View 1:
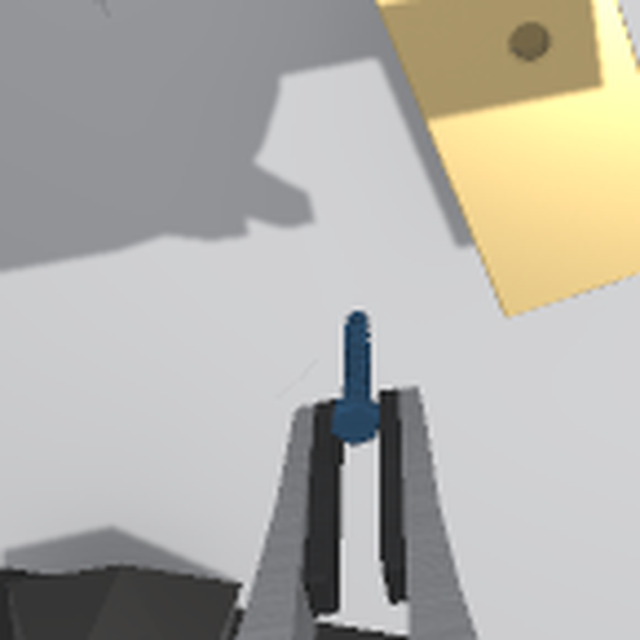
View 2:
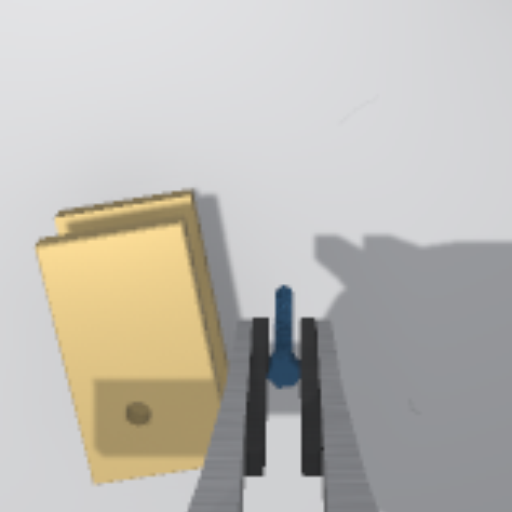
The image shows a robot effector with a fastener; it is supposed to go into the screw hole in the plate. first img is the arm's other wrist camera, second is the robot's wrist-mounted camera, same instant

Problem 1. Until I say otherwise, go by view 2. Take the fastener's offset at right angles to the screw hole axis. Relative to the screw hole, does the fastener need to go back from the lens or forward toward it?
Back from the lens, 32 mm.

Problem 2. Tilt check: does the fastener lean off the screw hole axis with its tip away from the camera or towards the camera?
towards

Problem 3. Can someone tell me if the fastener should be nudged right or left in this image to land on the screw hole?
It should be nudged left.

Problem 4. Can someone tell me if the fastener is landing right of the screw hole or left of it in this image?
It's landing right of it.
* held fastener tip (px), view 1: (357, 321)
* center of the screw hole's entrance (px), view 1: (530, 43)
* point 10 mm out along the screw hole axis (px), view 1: (543, 74)
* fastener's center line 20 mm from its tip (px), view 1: (356, 410)
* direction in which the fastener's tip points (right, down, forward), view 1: [0.00, -0.30, 0.95]
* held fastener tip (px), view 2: (284, 293)
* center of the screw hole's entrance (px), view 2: (137, 415)
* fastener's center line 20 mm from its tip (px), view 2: (283, 362)
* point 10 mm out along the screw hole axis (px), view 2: (128, 448)
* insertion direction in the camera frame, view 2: [0.00, -0.22, 0.98]
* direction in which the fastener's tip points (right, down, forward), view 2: [0.00, -0.30, 0.95]
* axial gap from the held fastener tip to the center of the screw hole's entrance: 8 mm
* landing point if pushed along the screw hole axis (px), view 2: (284, 272)
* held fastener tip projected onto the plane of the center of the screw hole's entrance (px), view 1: (356, 285)

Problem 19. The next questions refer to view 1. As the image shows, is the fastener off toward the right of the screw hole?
No
